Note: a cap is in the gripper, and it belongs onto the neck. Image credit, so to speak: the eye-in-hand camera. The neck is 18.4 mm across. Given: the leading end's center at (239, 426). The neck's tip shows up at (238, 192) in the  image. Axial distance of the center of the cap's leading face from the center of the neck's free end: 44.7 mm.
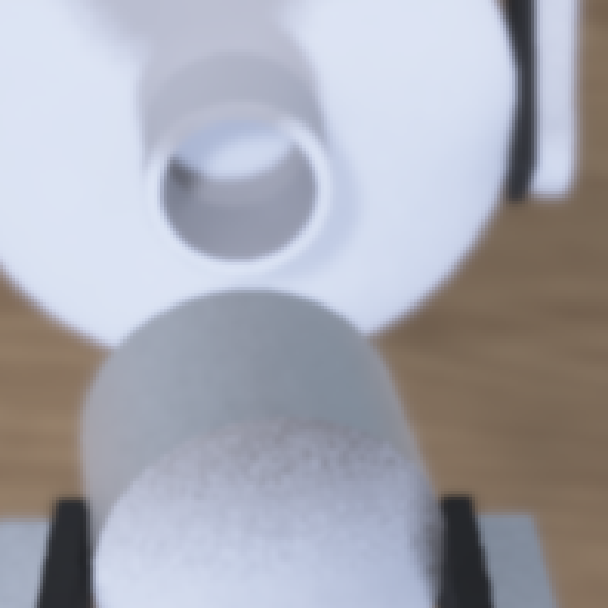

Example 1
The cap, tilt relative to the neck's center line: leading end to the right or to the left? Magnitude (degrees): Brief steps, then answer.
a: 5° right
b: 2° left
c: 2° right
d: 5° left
Leading end at (239, 426)
10 mm back along its center line: (257, 503)
If it were straight, that would be at (245, 504)
The difference has a component of 12.2 px to the right
At about 14.6 px/mm, that's 12.2 / 14.6 = 0.8 mm
Its back end leans asin(0.8 / 10) = 5° that way, so its leading end points to the left
Final answer: d
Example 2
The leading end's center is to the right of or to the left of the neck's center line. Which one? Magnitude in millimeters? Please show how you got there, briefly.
Leading end at (239, 426), neck at (238, 192)
Gap along the axis ≈ 44.7 mm
Pushed straight on, it lands at (220, 171)
Its miss has a component of 16.1 px to the left
Scale that way ≈ 10.56 px/mm
Offset = 16.1 / 10.56 = 1.5 mm
Final answer: 1.5 mm left
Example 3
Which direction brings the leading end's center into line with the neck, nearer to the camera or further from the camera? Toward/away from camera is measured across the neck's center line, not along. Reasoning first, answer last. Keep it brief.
Leading end at (239, 426), neck at (238, 192)
Gap along the axis ≈ 44.7 mm
Pushed straight on, it lands at (220, 171)
Its miss has a component of 23.0 px nearer to the camera
Scale that way ≈ 9.57 px/mm
Offset = 23.0 / 9.57 = 2.4 mm
Final answer: Further
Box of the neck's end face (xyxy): [142, 103, 334, 277]
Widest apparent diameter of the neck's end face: 193 px
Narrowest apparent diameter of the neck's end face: 173 px
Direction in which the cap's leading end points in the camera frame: [-0.13, -0.45, 0.88]
